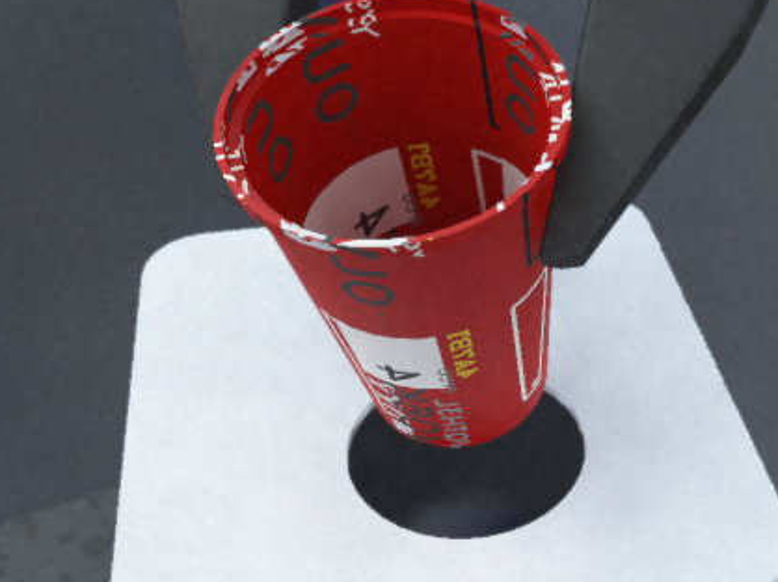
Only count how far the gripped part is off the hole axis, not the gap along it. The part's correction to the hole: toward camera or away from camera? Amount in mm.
Toward camera, 5.6 mm.
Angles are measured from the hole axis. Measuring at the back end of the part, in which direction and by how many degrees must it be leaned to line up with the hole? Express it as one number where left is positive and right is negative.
-5°
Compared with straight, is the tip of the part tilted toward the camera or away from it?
The tip is tilted 12° away from the camera.
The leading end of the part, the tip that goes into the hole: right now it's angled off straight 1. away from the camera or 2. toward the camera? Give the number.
1
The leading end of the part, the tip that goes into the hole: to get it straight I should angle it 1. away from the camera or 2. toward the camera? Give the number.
2
